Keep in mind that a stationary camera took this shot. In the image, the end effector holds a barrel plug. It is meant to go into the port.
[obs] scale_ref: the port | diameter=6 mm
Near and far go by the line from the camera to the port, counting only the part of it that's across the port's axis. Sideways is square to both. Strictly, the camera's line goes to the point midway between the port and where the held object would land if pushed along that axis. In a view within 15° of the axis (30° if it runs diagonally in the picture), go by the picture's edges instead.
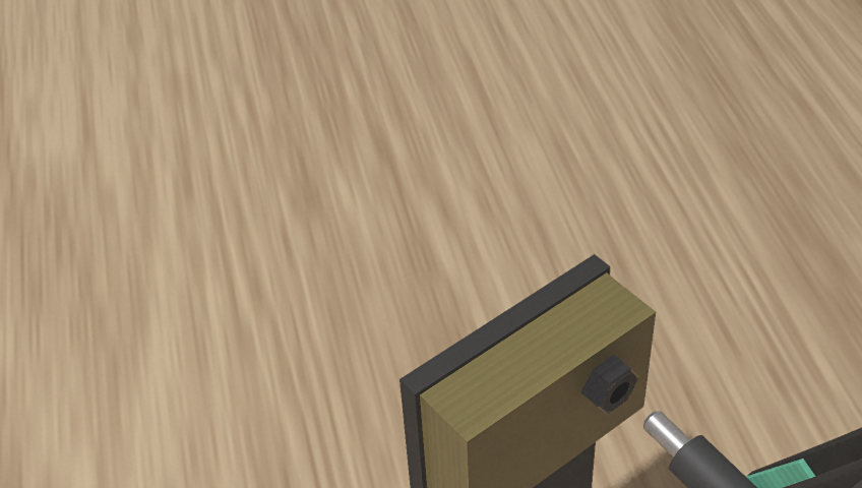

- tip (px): (650, 417)
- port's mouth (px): (619, 392)
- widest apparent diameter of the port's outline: 27 px
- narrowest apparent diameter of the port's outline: 11 px
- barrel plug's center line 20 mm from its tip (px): (716, 482)
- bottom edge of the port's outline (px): (610, 402)
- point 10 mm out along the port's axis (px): (651, 420)
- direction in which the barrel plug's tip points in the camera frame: [-0.62, -0.61, 0.49]
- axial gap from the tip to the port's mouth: 8.9 mm
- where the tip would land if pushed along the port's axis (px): (621, 393)
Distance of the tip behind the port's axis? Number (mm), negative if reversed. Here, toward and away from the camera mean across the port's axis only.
+1.0
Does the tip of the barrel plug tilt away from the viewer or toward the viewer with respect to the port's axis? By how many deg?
toward, 5°
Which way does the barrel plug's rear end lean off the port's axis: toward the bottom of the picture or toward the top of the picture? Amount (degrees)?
down, 3°
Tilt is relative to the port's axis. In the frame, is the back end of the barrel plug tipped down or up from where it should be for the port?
down
